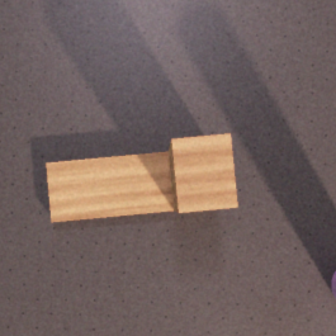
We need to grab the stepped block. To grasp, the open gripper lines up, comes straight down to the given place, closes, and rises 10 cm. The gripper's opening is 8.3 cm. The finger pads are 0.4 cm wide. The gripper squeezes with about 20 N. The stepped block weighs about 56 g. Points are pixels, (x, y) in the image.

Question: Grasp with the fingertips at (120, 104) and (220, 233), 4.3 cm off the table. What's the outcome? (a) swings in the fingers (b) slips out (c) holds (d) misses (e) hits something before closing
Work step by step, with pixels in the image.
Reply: Way in: clear.
The fingers overlap it by 3.1 cm from their tips.
They meet a corner or a slope.
That's too steep for friction to hold.
Answer: b
